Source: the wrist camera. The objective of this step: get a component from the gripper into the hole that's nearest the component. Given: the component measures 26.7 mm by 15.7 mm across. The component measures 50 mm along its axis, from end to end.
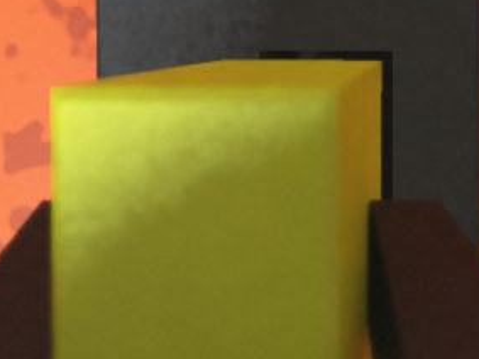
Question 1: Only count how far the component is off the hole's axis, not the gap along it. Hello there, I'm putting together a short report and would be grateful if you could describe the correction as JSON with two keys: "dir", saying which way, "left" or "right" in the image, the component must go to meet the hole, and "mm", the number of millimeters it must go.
{"dir": "left", "mm": 2.5}
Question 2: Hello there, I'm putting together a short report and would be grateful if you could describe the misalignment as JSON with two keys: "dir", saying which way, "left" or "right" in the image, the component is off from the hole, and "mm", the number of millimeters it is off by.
{"dir": "right", "mm": 2.5}
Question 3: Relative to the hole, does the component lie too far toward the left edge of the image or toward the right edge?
It lies too far toward the right edge.
